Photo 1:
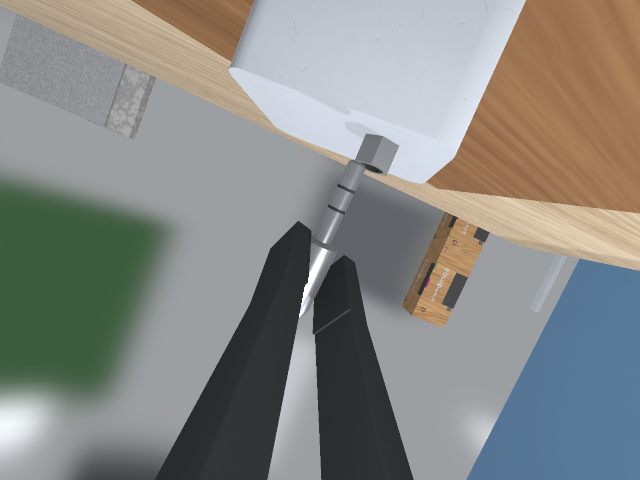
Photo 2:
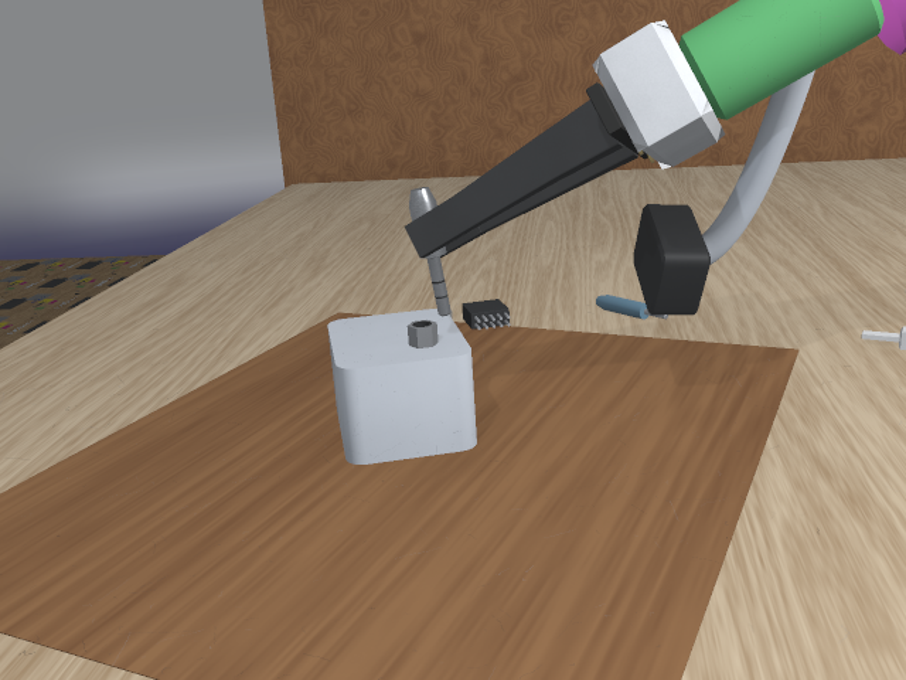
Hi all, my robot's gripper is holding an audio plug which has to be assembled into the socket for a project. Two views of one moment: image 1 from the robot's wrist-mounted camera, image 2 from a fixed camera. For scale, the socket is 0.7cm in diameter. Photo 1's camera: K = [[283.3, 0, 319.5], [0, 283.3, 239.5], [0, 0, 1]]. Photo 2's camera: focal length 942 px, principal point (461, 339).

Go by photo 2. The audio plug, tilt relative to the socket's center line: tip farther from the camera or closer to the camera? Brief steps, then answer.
If it were straight, the audio plug would be seen about 73° from end-on
It's seen about 75° from end-on
Its rear end leans 75 - 73 = 2° farther from the camera, so its tip points closer to the camera
Final answer: Closer
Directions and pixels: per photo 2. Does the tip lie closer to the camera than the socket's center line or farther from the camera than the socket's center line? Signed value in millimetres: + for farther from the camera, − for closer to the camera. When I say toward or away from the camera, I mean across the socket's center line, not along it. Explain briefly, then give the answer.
Photo 2: tip at (445, 314), socket at (422, 324)
Photo 1: tip at (358, 162), socket at (370, 168)
Let g be the gap along the axis, d the offset away from photo 2's camera, and s the offset to the right in photo 2
s ≈ 11.4 mm
In photo 2 it looks 3.7 mm out along the axis: 0.96 g + 0.3 d = 3.7
In photo 1 it looks -4.5 mm across the axis (right is positive): -1.0 d + 0.07 s = -4.5
Solving: g = 2.2 mm, d = 5.3 mm
Final answer: 5.3
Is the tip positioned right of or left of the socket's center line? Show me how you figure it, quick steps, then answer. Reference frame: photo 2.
Tip at (445, 314), socket at (422, 324)
Gap along the axis ≈ 2.2 mm
Pushed straight in, it lands at (445, 319)
Its miss has a component of 23.7 px right
Scale that way ≈ 2.07 px/mm
Offset = 23.7 / 2.07 = 11.4 mm
Final answer: Right
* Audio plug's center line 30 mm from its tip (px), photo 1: (321, 242)
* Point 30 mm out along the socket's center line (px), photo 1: (338, 242)
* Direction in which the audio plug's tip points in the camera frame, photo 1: [0.41, -0.89, -0.21]
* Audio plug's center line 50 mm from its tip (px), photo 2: (424, 213)
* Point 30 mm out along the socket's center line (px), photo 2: (417, 263)
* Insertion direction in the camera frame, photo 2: [0.06, 0.95, 0.31]
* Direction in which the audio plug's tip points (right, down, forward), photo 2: [0.19, 0.94, 0.28]
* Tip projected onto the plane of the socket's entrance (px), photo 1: (361, 155)
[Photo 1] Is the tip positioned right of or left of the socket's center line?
Left
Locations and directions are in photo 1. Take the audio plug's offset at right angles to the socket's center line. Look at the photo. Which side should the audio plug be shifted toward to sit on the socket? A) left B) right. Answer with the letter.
B
